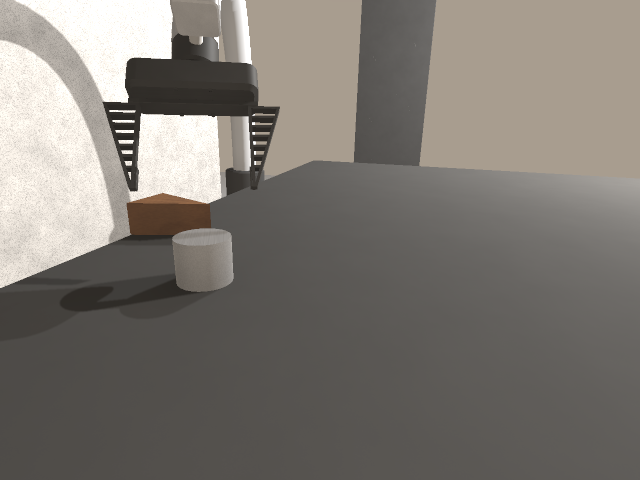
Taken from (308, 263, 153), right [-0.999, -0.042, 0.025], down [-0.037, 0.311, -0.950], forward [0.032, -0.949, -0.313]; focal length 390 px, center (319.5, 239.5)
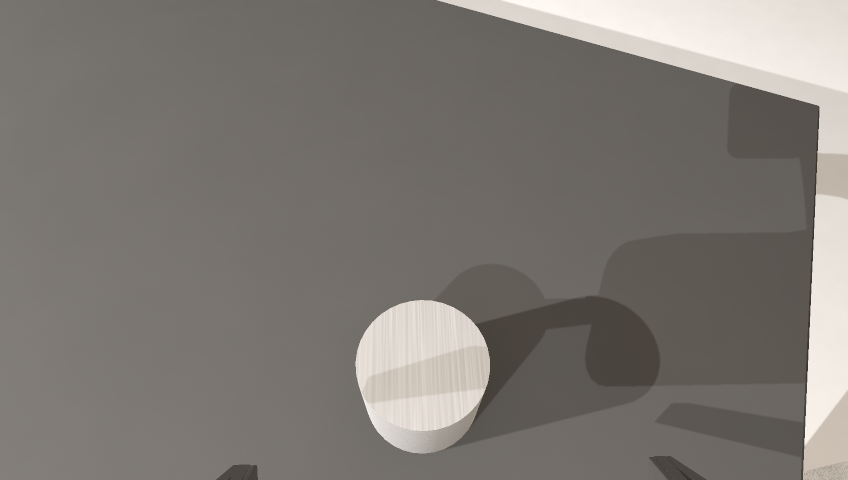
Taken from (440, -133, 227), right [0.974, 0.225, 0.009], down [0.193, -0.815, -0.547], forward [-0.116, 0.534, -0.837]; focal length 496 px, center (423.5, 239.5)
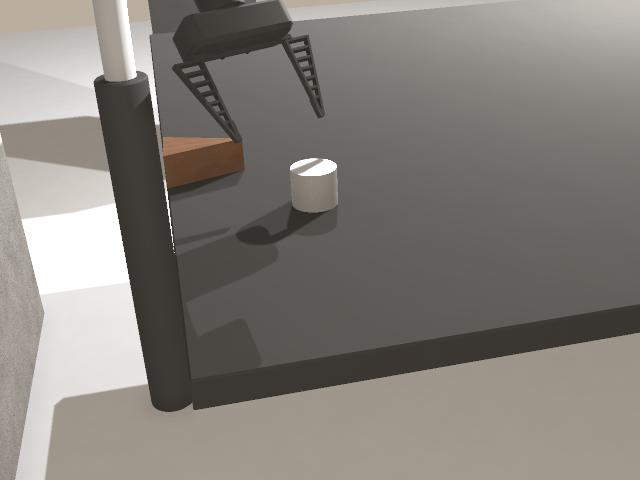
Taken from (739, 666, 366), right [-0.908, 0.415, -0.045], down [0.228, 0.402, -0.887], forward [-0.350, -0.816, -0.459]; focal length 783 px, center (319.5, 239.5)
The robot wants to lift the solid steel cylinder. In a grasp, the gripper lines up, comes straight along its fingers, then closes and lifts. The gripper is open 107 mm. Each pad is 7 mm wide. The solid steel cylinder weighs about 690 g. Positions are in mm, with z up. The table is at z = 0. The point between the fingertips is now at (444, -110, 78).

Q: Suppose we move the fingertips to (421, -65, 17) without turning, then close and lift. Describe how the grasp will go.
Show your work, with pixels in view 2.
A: Open fingertips: (288, 371) and (535, 367)
Their height above the table: 17 mm
Way in: clear.
The fingers overlap it by 37 mm from their tips.
Width at the pads: 51 mm
Once gripped, the pads press on it head-on.
Weight: about 690 g
Center of mass: (422, 378)
The pads can hold that.
Answer: It's held firmly, and lifts cleanly.

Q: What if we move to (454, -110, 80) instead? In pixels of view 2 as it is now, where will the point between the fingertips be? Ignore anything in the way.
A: (489, 479)

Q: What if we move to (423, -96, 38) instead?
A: (396, 433)

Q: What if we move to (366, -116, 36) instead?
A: (229, 452)
